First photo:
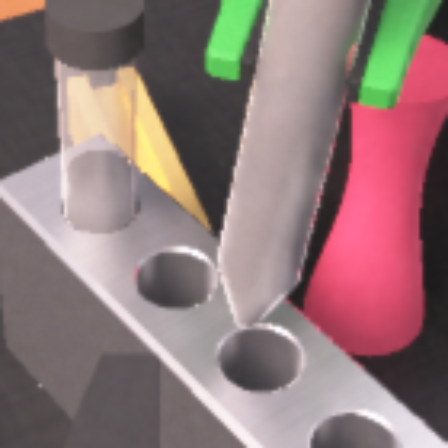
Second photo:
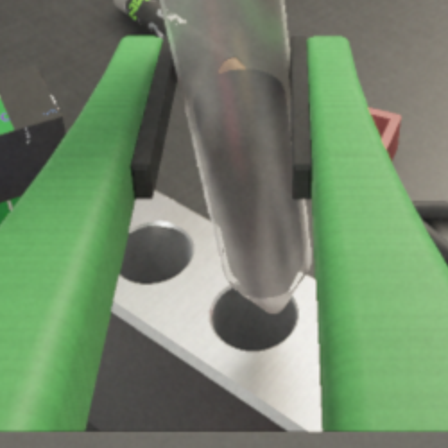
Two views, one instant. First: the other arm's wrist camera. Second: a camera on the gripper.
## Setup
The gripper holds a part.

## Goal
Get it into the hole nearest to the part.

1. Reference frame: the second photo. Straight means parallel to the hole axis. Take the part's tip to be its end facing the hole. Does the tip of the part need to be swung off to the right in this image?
No.

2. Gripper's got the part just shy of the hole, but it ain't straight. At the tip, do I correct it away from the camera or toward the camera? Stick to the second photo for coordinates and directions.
Toward

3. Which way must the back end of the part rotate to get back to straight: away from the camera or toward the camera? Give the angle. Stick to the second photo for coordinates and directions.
Away from the camera, 6°

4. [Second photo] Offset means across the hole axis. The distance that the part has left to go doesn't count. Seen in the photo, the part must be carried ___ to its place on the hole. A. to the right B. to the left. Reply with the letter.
B

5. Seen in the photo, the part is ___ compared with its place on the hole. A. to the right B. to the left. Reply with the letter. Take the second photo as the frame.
A

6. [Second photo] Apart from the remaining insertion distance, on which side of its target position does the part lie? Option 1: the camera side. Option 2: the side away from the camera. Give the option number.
1

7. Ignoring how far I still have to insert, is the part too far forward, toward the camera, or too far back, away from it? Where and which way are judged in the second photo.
It's too far forward.

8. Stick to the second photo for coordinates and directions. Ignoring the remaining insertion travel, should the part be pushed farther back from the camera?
Yes.
